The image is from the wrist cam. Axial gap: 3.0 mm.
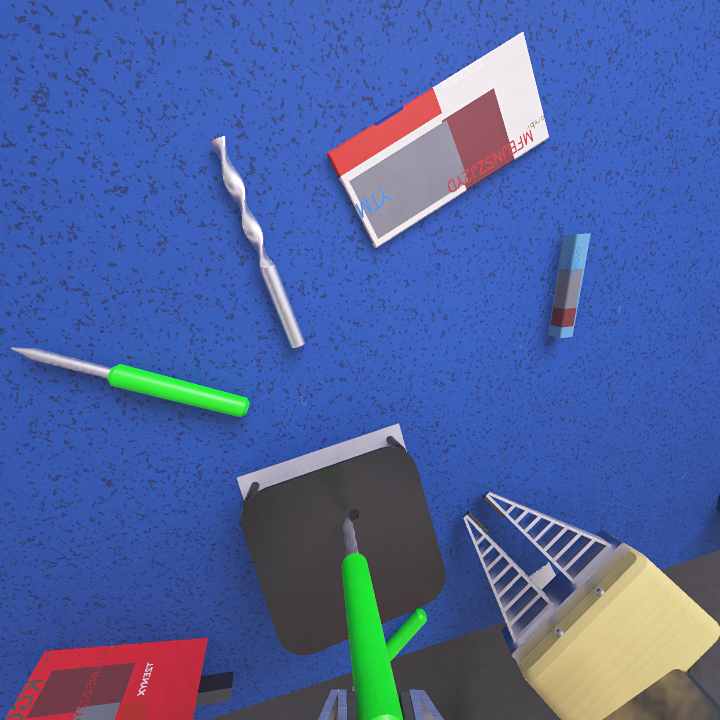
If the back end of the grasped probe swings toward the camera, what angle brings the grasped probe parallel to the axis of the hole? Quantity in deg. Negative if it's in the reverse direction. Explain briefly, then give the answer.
Leading end at [346, 517]
50 mm back along its center line: [358, 591]
If it were straight, that would be at [364, 591]
The difference has a component of 2.5 px toward the camera
At about 2.7 px/mm, that's 2.5 / 2.7 = 0.9 mm
Its back end leans asin(0.9 / 50) = 1° that way, so its leading end points away from the camera
Answer: -1

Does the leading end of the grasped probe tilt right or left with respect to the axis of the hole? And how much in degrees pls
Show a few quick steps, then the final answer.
Leading end at [346, 517]
50 mm back along its center line: [358, 591]
If it were straight, that would be at [364, 591]
The difference has a component of 5.8 px left
At about 2.94 px/mm, that's 5.8 / 2.94 = 2.0 mm
Its back end leans asin(2.0 / 50) = 2° that way, so its leading end points right
Answer: Right, 2°

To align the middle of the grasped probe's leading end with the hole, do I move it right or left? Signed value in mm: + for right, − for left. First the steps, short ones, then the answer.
Leading end at [346, 517], hole at [353, 514]
Gap along the axis ≈ 3.0 mm
Pushed straight in, it lands at [345, 514]
Its miss has a component of 8.0 px left
Scale that way ≈ 1.97 px/mm
Offset = 8.0 / 1.97 = 4.1 mm
Answer: +4.1
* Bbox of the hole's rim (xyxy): [348, 509, 359, 519]
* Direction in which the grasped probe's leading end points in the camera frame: [-0.13, -0.03, 0.99]
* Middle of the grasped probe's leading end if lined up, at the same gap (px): [354, 517]
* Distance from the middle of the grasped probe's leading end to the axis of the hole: 4.2 mm
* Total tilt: 2°
